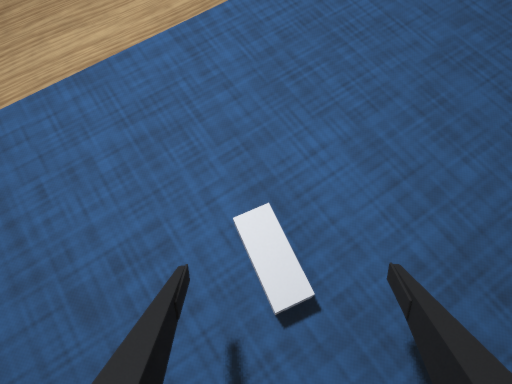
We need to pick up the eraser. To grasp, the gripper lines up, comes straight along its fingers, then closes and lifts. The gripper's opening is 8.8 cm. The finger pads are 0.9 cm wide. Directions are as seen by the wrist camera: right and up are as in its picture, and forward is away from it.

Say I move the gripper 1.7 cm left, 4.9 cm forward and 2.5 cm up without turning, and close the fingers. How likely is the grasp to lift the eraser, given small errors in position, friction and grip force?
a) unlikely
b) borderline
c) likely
b
